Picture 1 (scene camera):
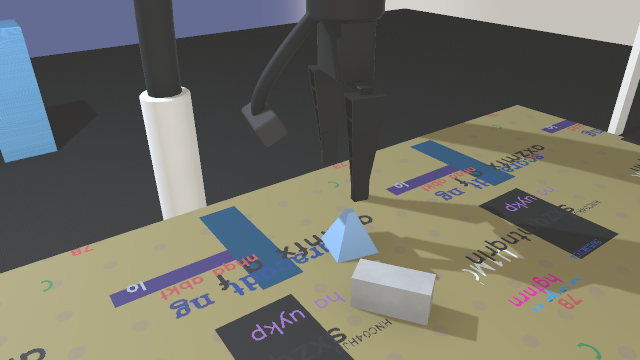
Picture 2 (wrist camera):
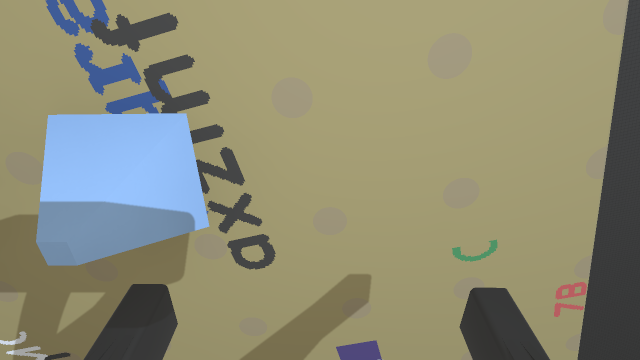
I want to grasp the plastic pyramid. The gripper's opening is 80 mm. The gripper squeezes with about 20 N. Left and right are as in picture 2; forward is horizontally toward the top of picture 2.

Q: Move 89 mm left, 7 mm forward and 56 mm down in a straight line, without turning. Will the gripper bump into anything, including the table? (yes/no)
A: yes
